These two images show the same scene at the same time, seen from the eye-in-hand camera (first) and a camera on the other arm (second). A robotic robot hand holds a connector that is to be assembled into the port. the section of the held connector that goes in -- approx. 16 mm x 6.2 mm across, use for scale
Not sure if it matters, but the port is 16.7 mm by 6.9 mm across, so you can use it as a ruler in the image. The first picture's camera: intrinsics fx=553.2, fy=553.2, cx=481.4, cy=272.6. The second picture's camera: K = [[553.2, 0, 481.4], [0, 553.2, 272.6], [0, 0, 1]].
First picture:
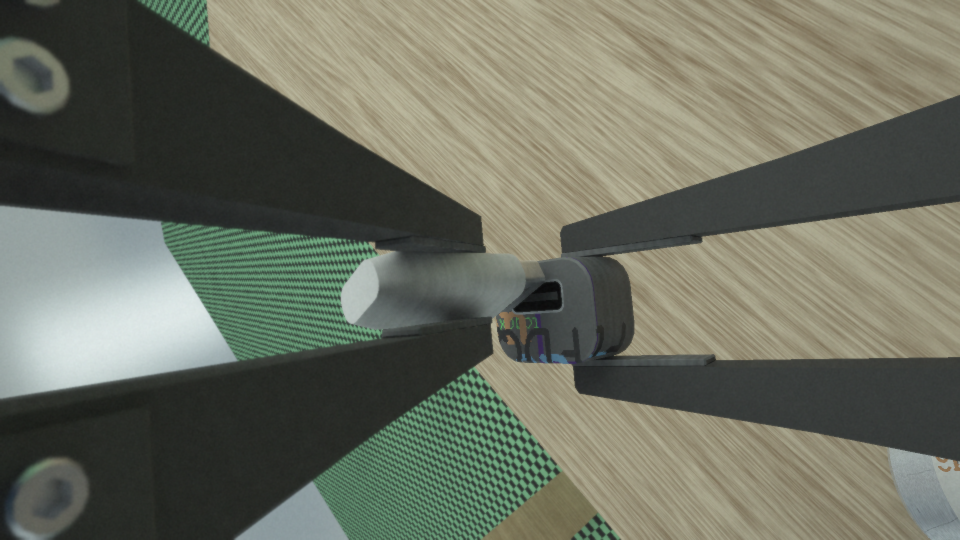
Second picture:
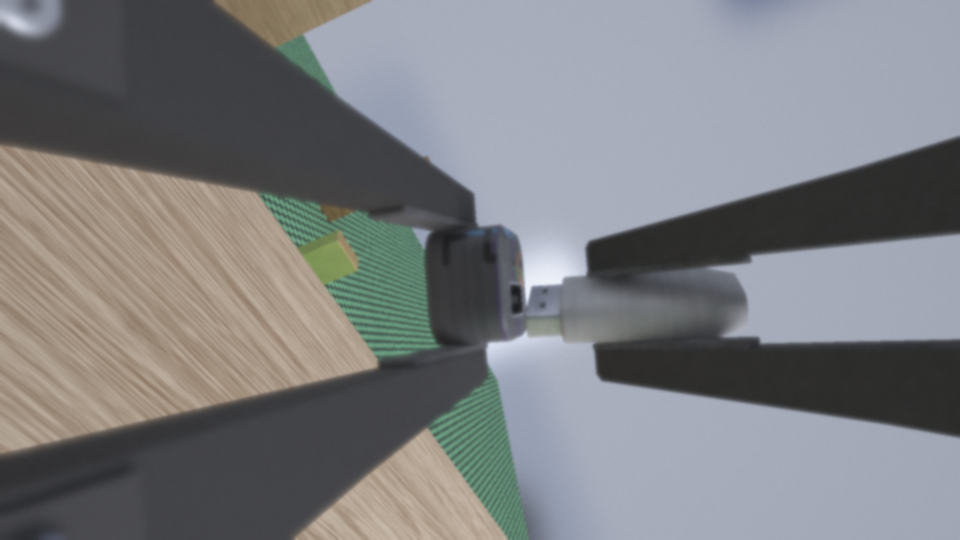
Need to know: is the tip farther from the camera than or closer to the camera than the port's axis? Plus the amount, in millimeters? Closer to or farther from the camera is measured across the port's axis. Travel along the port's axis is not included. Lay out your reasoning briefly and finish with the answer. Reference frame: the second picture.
The second picture: tip at (529, 310), port at (516, 299)
The first picture: tip at (522, 286), port at (535, 297)
Let g be the gap along the axis, d the offset away from the second picture's camera, and s the offset downward in the second picture
s ≈ 2.9 mm
In the second picture it looks 2.8 mm out along the axis: 0.99 g + 0.16 d = 2.8
In the first picture it looks 3.1 mm out along the axis: 0.67 g + 0.74 d = 3.1
Solving: g = 2.5 mm, d = 1.9 mm
=> 1.9 mm farther

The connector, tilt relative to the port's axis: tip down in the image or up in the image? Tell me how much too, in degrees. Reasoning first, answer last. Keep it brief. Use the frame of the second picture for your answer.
Tip at (529, 310)
30 mm back along its center line: (663, 303)
If it were straight, that would be at (663, 300)
The difference has a component of 3.1 px down in the image
At about 4.52 px/mm, that's 3.1 / 4.52 = 0.7 mm
Its rear end leans asin(0.7 / 30) = 1° that way, so its tip points up in the image
=> 1 deg up

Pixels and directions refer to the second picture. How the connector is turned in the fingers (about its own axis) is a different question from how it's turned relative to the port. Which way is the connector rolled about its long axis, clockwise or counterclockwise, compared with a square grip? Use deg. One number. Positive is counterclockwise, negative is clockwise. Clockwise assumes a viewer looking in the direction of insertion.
27

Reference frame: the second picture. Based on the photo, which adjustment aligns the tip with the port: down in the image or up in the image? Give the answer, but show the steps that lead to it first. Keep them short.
Tip at (529, 310), port at (516, 299)
Gap along the axis ≈ 2.5 mm
Pushed straight in, it lands at (519, 311)
Its miss has a component of 12.4 px down in the image
Scale that way ≈ 4.3 px/mm
Offset = 12.4 / 4.3 = 2.9 mm
=> Up

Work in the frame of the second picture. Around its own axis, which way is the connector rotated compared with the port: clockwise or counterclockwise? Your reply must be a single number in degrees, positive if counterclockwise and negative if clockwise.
27

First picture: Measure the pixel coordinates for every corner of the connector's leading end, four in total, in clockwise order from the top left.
(498, 292), (536, 258), (547, 280), (507, 313)

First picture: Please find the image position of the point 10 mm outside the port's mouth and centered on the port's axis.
(507, 299)

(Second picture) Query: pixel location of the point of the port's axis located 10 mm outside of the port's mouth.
(559, 295)

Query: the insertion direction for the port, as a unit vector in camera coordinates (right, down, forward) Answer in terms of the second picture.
[-0.97, 0.09, 0.22]

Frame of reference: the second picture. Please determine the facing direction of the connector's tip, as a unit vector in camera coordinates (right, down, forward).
[-0.97, 0.06, 0.22]

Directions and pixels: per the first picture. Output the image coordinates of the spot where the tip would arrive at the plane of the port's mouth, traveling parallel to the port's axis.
(528, 286)

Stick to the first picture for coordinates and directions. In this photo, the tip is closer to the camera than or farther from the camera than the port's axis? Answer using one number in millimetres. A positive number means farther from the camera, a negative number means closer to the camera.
2.0

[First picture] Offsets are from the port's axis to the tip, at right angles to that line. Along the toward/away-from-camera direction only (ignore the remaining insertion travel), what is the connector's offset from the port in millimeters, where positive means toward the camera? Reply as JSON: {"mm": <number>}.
{"mm": -2.0}

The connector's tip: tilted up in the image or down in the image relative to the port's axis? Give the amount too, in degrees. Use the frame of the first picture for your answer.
1 deg down

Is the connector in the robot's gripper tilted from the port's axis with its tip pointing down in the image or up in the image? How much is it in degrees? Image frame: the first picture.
1 deg down
